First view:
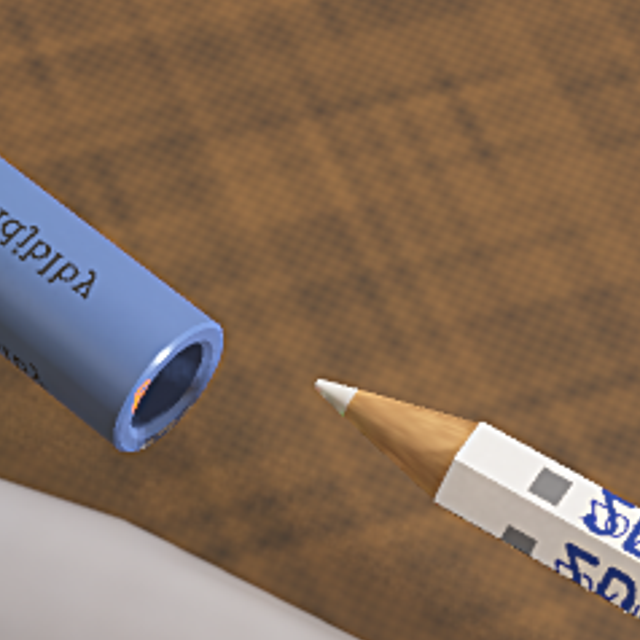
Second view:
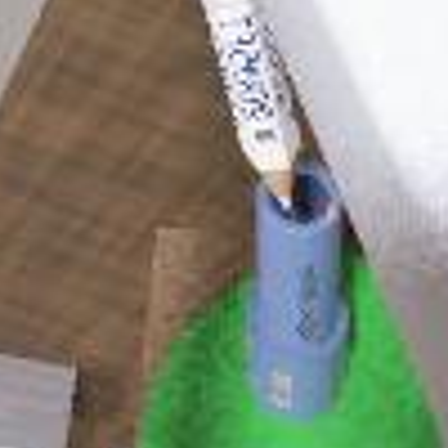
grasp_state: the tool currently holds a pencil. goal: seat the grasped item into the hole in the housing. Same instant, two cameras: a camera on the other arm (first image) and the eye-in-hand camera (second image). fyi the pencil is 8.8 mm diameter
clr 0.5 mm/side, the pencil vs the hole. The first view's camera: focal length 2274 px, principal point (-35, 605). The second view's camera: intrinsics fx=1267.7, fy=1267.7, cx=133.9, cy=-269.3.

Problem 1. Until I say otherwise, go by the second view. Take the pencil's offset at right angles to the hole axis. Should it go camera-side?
No.
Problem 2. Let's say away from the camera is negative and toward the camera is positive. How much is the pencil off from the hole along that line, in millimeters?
+11.7 mm
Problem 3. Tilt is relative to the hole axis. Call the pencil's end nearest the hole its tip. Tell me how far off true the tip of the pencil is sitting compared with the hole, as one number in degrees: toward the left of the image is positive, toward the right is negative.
-9°
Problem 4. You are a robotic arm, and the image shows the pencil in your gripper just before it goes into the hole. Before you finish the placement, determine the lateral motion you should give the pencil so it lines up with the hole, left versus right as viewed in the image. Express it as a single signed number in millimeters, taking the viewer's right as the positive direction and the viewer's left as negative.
+2.1 mm
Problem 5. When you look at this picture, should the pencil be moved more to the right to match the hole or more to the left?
right
